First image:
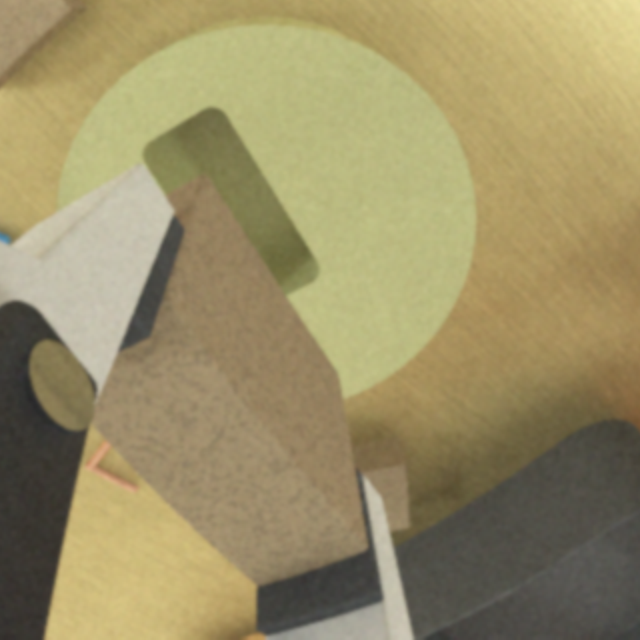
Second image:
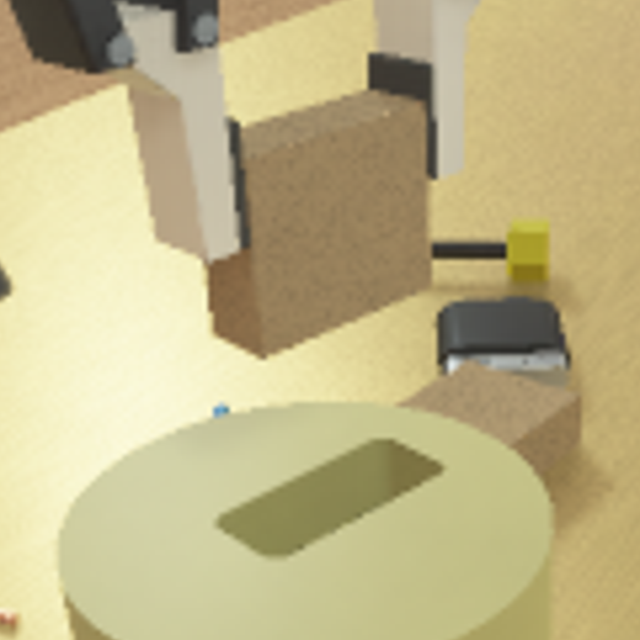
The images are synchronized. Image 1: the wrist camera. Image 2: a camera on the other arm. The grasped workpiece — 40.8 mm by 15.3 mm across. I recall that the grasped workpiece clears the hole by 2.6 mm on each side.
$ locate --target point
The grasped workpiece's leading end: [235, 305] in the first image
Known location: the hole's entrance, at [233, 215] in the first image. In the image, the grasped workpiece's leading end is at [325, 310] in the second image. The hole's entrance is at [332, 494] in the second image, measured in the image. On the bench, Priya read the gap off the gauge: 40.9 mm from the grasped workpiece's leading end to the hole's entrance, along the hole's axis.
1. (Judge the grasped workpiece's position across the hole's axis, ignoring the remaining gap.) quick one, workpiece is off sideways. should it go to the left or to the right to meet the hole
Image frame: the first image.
to the left

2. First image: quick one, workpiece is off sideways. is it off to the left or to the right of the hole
to the right

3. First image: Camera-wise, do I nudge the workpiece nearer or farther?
farther

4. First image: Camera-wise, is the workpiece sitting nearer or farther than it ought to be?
nearer

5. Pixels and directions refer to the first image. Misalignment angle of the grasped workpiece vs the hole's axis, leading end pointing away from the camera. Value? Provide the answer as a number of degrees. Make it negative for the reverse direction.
0
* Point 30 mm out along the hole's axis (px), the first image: [224, 278]
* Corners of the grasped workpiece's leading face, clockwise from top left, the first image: [118, 221], [205, 171], [340, 376], [260, 412]
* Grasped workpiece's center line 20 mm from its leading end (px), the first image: [227, 384]
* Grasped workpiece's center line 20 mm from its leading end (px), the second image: [317, 207]
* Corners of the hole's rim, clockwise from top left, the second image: [207, 521], [382, 434], [451, 468], [274, 563]
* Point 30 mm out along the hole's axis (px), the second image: [321, 359]
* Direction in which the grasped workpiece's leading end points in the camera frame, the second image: [0.05, 0.89, 0.46]
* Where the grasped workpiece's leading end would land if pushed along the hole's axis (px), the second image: [339, 500]
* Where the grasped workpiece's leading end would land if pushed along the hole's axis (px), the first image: [244, 211]

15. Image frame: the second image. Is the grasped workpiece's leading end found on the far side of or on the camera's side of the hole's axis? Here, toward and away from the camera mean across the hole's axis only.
Camera's side

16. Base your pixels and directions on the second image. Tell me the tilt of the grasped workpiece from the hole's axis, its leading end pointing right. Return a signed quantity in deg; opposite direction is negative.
0

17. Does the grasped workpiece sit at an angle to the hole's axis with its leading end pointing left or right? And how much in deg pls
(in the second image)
0°
